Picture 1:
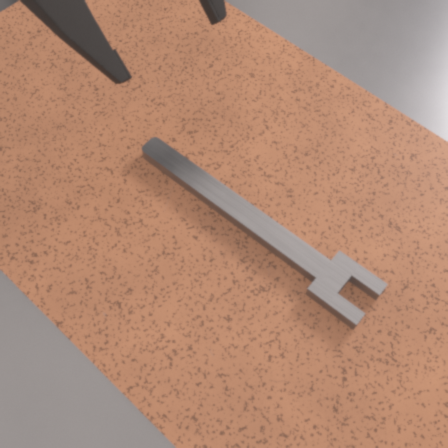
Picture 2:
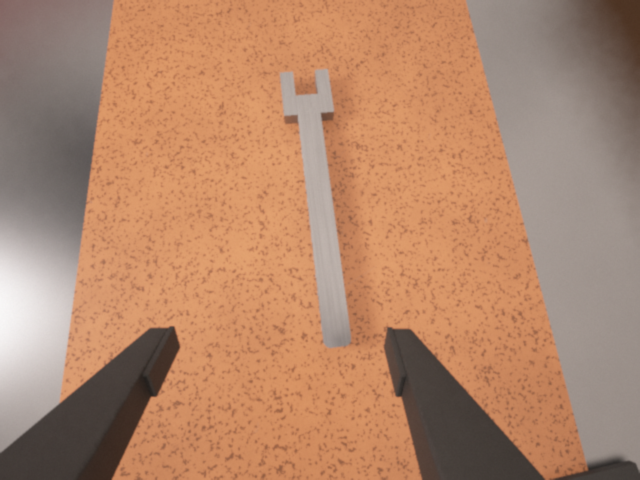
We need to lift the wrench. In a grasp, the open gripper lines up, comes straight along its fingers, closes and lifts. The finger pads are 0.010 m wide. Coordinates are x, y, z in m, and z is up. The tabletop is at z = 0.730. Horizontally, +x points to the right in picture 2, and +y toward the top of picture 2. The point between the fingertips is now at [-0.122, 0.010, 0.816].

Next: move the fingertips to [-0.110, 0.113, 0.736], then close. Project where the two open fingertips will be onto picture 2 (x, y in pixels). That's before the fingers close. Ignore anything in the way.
[264, 171] and [367, 173]

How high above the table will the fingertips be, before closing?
0.006 m

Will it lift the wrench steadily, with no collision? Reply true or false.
true

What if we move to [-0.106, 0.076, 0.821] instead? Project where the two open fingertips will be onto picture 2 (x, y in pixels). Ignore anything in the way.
[234, 152] and [417, 155]

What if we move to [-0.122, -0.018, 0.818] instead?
[165, 431] and [391, 430]
